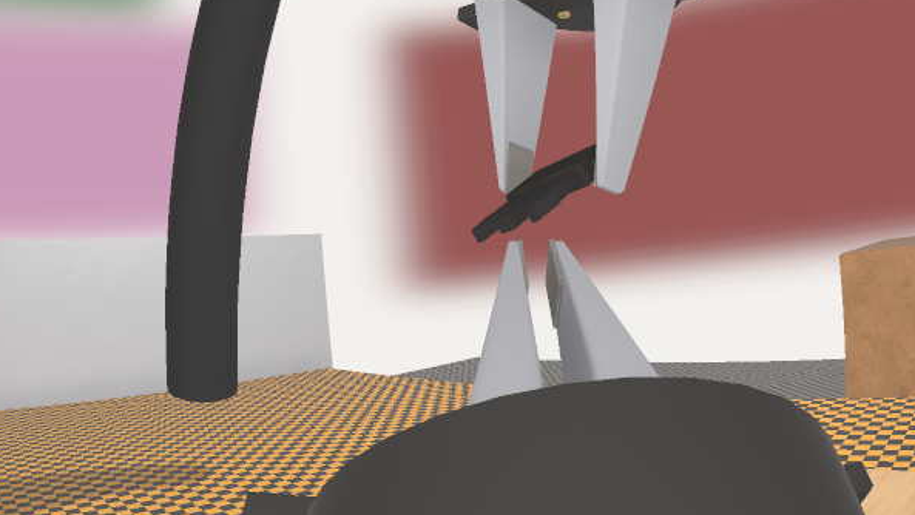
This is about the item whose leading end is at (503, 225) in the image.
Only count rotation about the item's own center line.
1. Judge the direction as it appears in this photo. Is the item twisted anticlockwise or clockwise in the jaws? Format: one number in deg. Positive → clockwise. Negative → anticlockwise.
-16.1
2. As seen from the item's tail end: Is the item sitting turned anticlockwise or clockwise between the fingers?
clockwise
